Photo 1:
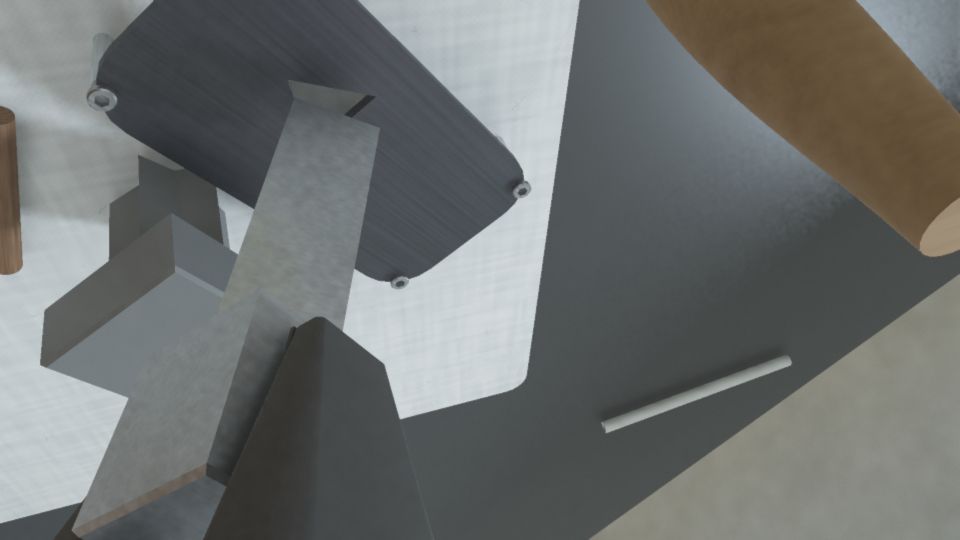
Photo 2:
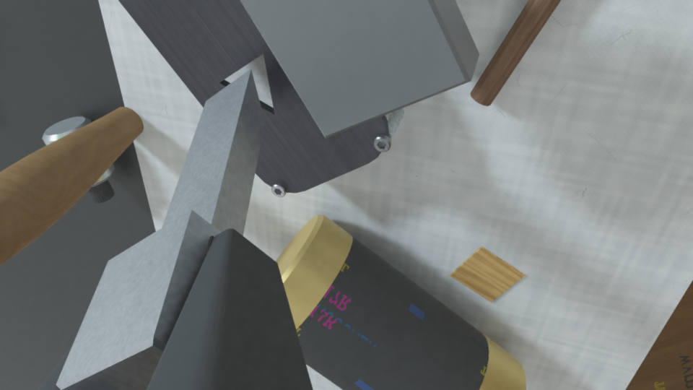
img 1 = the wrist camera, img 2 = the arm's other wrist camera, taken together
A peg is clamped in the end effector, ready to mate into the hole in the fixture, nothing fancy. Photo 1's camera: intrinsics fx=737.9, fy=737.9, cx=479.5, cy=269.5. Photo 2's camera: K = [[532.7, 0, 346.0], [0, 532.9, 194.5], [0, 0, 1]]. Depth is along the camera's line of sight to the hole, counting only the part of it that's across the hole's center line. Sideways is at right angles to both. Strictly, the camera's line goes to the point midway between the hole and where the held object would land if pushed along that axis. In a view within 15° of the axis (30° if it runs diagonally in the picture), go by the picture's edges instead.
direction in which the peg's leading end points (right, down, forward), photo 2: [0.00, -0.68, 0.73]
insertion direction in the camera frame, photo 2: [0.30, -0.57, 0.76]
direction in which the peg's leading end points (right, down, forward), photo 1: [0.00, -0.68, 0.73]
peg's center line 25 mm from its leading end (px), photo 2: (230, 138)
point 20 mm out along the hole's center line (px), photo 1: (339, 156)
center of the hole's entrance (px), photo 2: (252, 84)
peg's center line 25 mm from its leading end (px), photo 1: (315, 188)
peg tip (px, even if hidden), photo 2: (241, 96)
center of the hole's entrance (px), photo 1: (325, 110)
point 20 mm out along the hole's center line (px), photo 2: (227, 108)
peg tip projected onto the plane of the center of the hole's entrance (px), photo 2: (252, 85)
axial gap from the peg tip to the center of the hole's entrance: 9.8 mm
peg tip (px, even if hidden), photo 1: (331, 131)
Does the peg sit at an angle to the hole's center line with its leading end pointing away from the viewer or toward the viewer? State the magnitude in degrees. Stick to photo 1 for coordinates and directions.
8° away
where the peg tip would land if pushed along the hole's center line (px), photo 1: (324, 109)
